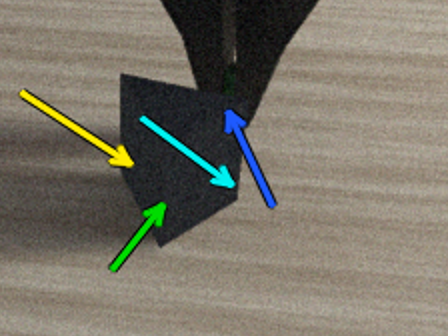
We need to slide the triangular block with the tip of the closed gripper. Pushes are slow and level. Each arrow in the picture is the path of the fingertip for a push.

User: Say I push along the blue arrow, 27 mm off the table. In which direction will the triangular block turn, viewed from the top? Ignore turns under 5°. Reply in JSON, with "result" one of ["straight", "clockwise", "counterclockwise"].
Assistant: {"result": "counterclockwise"}

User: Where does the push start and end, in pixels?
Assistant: From (272, 204) to (228, 112)
